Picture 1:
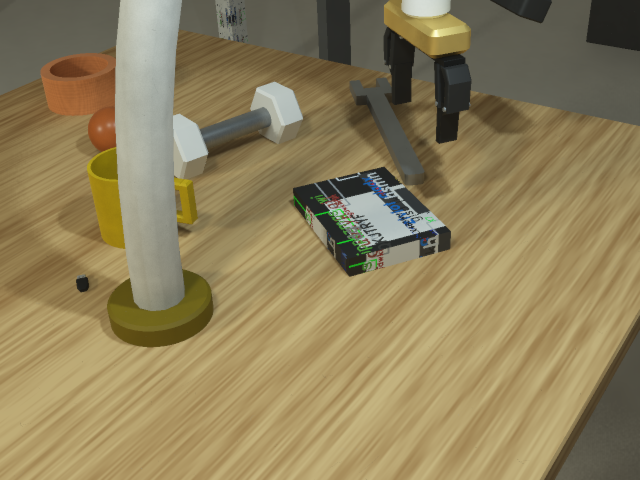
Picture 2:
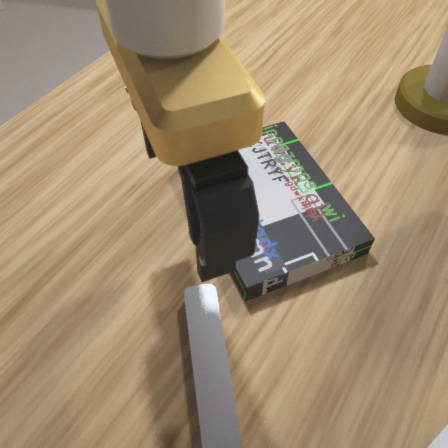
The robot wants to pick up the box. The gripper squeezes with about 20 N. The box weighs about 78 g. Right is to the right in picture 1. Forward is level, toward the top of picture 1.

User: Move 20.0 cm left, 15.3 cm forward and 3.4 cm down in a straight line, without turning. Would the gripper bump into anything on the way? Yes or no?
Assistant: Yes
